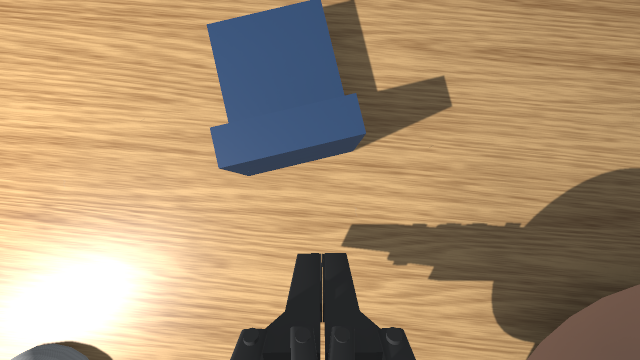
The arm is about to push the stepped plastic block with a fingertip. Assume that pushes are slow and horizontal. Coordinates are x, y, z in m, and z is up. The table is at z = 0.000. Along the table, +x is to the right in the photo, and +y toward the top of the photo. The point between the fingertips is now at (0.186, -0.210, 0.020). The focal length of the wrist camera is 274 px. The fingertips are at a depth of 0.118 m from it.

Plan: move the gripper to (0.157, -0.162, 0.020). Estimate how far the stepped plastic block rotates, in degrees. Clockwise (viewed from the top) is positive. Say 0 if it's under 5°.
14

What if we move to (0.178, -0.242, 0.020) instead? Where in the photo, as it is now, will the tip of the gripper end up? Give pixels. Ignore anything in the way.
(301, 338)

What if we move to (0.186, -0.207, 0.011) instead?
(321, 252)

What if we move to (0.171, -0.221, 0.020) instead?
(285, 289)
